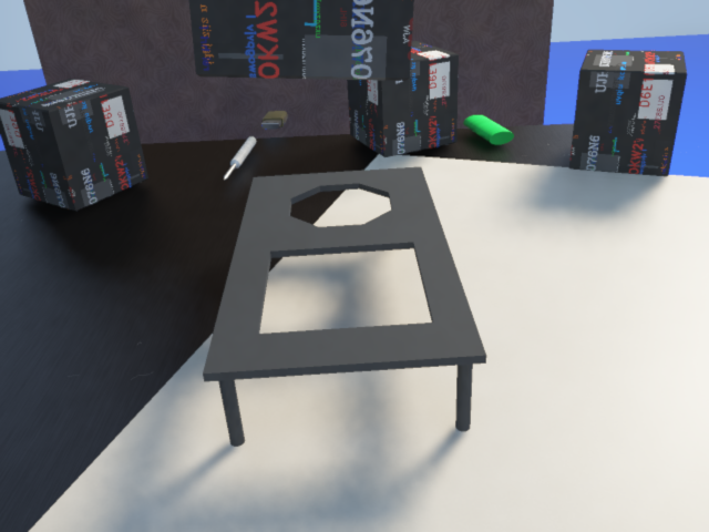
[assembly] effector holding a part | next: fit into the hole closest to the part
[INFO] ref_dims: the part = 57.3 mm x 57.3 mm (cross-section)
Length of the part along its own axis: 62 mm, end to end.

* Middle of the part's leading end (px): x=309, y=56
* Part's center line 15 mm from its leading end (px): x=309, y=4
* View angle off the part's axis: 78°
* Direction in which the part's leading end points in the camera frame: [-0.02, 0.87, 0.49]
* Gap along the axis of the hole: 82.5 mm
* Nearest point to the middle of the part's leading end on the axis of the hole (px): x=327, y=53
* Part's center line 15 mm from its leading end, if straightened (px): x=305, y=4

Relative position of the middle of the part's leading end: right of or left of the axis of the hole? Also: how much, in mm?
Left, 5.3 mm

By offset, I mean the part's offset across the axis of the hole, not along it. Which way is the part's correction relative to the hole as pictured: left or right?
Right

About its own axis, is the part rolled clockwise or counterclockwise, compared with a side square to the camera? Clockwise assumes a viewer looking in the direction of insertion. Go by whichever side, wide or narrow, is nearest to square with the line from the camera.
Clockwise

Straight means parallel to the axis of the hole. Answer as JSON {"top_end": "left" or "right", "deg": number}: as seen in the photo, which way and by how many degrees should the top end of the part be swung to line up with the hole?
{"top_end": "left", "deg": 4}

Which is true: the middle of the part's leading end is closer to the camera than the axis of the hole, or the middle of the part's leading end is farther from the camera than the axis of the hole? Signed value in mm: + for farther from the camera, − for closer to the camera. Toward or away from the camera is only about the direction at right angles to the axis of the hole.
-2.4

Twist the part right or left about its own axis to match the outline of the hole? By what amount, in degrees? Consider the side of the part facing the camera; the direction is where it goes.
Right, 2°

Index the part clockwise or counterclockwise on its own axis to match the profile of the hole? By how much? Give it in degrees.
Counterclockwise, 2°

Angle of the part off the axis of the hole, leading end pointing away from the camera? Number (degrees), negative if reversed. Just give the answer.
0
